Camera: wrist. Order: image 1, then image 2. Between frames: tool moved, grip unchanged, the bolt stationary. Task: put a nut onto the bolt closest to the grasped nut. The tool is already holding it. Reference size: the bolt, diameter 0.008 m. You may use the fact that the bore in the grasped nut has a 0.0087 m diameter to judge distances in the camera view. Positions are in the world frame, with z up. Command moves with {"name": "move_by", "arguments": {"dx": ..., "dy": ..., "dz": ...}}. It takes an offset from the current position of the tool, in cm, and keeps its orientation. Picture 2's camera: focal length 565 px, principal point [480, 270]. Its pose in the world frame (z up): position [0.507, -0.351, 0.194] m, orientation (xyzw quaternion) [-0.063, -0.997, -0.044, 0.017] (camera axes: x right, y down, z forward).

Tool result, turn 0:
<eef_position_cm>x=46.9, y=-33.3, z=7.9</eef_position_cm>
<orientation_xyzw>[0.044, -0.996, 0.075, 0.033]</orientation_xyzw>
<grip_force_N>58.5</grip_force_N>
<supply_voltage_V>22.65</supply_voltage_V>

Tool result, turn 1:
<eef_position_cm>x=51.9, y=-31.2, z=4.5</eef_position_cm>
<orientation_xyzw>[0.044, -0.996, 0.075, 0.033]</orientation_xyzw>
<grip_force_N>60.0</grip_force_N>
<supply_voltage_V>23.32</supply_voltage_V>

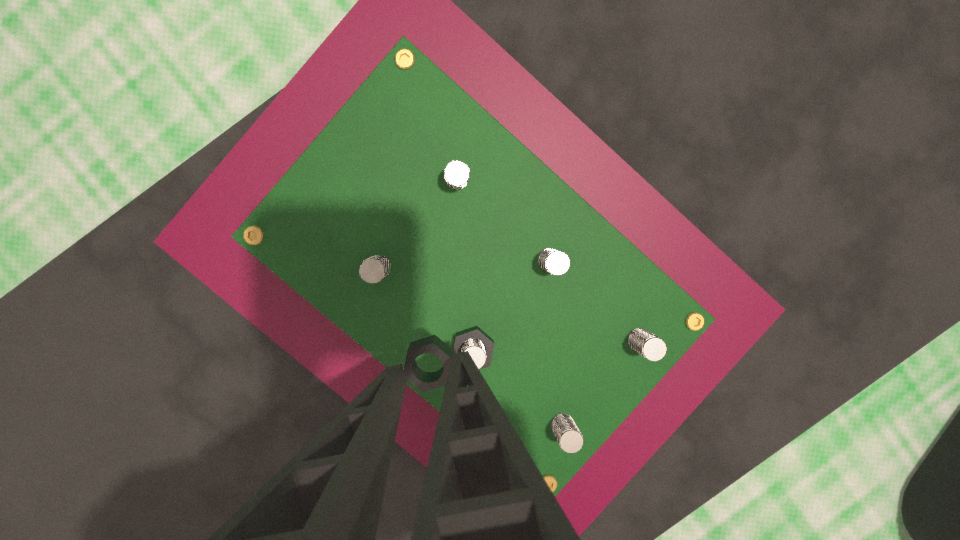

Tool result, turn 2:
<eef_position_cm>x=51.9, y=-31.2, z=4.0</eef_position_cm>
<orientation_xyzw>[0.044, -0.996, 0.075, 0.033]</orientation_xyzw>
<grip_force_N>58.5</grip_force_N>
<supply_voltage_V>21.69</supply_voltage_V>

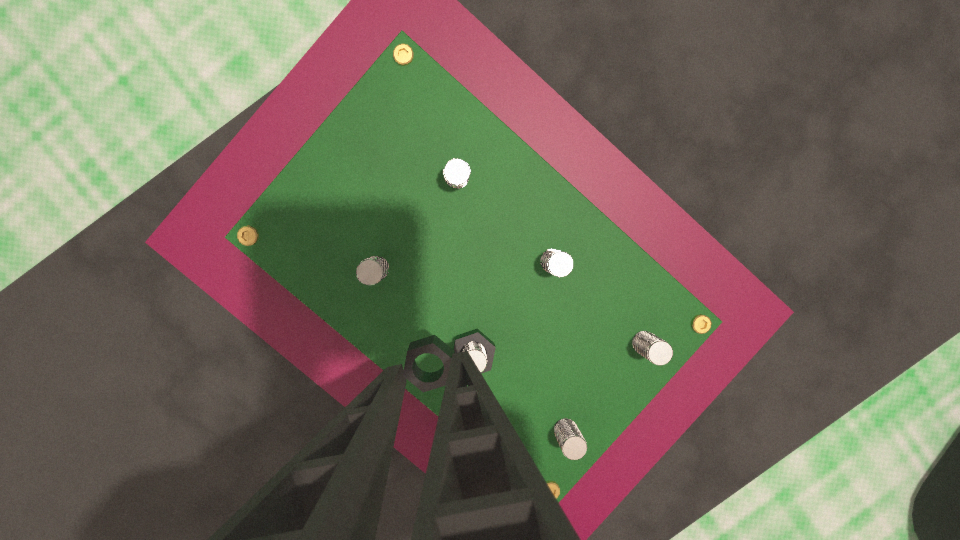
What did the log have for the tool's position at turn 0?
x=46.9, y=-33.3, z=7.9
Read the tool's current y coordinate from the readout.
-31.2 cm
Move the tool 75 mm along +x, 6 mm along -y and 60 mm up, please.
{"name": "move_by", "arguments": {"dx": 7.5, "dy": -0.6, "dz": 6.0}}
